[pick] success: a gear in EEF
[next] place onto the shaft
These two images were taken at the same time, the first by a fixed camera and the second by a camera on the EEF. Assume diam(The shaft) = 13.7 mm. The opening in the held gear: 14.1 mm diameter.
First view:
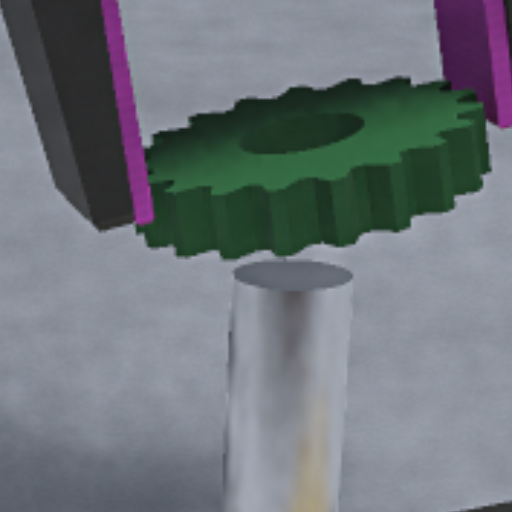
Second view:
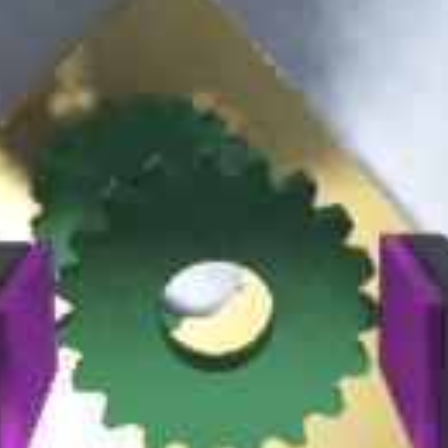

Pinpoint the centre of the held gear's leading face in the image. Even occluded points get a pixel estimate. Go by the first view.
x=310, y=197
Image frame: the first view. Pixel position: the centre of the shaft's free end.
x=292, y=274
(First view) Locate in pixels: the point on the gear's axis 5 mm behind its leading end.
x=304, y=154
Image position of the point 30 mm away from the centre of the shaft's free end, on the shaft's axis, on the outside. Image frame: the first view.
x=307, y=8
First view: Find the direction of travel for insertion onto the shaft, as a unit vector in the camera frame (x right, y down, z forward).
[0.02, 0.91, 0.41]
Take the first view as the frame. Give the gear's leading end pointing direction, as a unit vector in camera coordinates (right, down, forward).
[0.22, 0.88, 0.42]
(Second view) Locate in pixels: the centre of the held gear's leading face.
x=216, y=300
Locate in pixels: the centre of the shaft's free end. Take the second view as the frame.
x=193, y=270
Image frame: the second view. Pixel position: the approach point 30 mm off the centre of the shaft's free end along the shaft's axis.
x=245, y=337
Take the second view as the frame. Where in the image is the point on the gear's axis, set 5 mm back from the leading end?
x=216, y=312
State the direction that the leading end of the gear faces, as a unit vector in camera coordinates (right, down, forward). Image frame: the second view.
[0.01, -0.15, 0.99]
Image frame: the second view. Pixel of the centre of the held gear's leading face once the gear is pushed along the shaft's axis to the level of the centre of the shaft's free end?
x=201, y=281
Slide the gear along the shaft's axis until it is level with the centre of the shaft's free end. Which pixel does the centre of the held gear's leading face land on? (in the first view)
x=306, y=278
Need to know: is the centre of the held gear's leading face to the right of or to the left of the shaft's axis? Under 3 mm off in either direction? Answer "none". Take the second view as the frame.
none
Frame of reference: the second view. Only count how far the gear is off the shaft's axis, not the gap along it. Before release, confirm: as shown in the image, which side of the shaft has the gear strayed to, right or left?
Right
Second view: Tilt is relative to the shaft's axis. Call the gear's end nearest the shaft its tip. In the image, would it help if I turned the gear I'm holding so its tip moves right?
No
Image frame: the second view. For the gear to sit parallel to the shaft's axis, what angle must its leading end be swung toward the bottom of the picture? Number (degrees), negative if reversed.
0
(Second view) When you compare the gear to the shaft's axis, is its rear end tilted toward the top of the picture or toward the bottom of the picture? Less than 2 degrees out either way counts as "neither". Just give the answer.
neither
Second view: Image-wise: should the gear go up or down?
Up
